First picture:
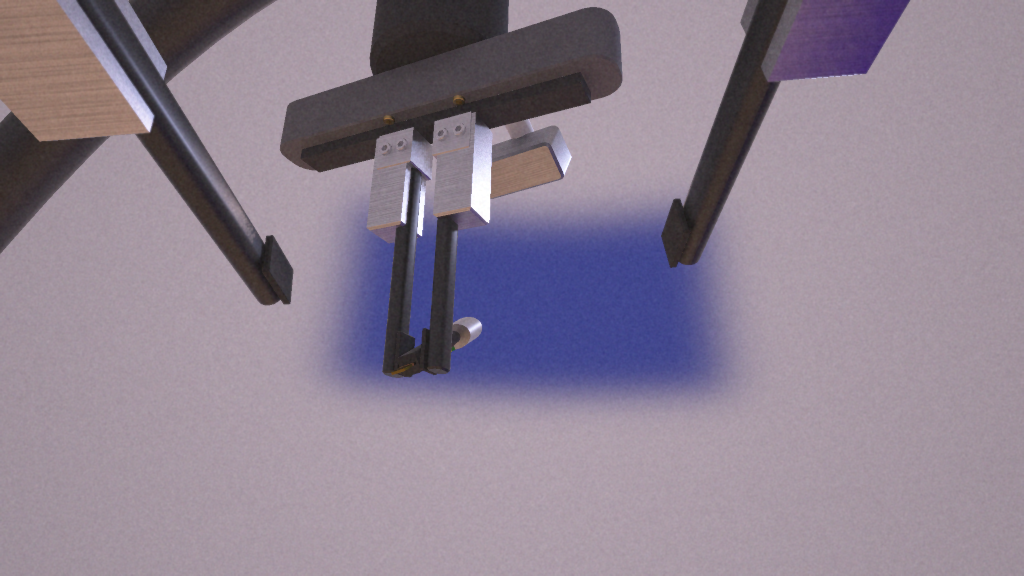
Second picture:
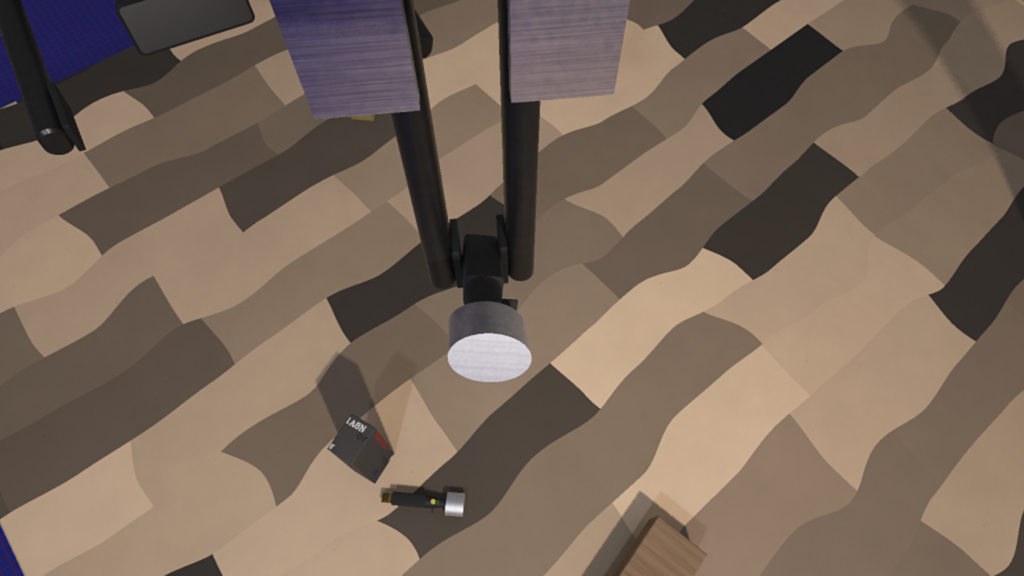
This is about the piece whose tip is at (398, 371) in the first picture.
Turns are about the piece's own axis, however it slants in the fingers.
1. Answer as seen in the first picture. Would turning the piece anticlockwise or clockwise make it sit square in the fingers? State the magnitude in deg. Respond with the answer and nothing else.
Clockwise, 11 deg
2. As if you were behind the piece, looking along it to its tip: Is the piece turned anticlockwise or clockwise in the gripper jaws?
Clockwise
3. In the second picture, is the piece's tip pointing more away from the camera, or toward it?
Away
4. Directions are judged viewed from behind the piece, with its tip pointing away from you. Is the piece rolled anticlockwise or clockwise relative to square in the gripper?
Clockwise
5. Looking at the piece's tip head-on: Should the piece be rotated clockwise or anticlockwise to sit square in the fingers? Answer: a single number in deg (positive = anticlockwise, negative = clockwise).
-11
